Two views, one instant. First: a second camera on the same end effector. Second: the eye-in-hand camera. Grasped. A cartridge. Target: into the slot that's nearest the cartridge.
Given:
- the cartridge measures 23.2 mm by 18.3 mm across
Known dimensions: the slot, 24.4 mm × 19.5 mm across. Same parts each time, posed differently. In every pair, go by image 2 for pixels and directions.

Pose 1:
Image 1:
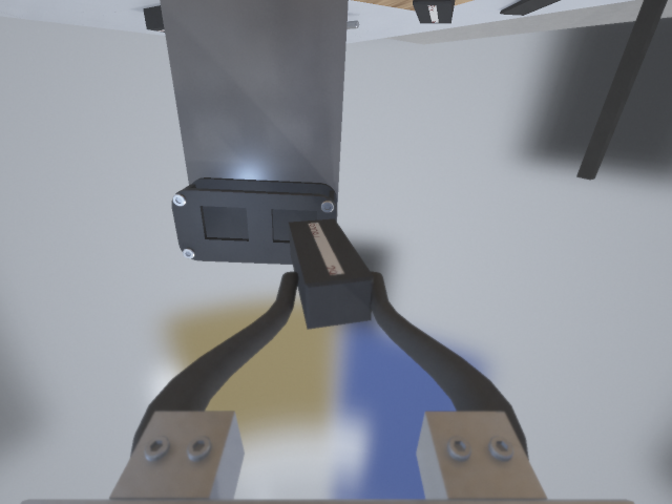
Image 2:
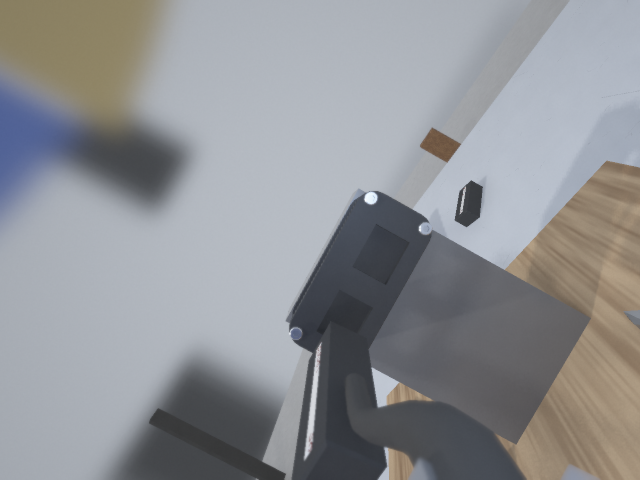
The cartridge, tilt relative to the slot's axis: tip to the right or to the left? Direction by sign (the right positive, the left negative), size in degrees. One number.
6.7

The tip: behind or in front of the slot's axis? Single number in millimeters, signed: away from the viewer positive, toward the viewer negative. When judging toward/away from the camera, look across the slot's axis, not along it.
8.0

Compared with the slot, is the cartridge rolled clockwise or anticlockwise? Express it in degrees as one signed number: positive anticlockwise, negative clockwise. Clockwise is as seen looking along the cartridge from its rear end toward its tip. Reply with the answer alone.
2.5

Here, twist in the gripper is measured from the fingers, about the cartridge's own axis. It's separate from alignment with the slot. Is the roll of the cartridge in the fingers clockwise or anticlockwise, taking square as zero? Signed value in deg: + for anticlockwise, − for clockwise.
0.2

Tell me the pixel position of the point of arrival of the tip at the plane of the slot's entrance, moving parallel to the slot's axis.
[335, 337]

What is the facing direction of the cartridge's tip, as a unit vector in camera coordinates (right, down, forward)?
[0.06, -0.25, 0.97]

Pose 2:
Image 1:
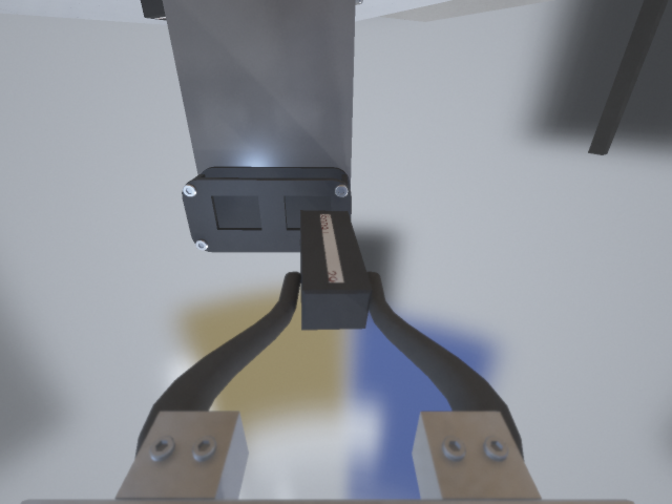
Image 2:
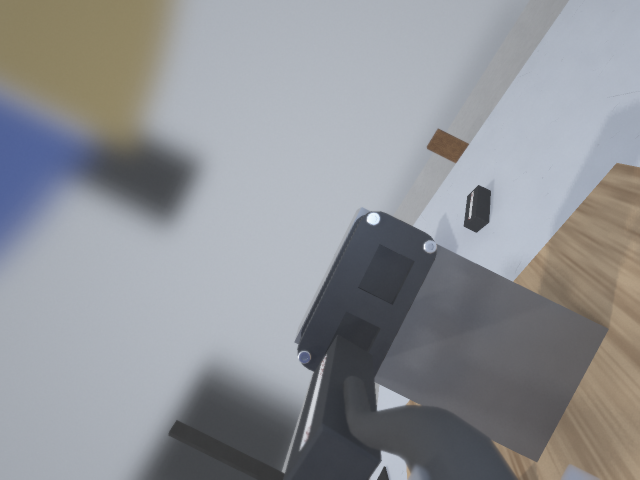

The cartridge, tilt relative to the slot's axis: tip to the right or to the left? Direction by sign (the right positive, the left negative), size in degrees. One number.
6.8

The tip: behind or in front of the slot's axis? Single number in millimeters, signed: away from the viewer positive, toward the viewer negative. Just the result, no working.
5.4

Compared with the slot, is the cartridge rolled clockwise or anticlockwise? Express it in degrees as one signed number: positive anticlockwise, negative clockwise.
-3.9

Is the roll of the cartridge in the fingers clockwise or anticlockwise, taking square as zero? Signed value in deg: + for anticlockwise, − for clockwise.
-4.1

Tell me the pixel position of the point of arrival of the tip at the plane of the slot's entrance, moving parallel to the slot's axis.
[341, 354]

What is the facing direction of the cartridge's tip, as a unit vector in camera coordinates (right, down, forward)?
[0.13, -0.09, 0.99]
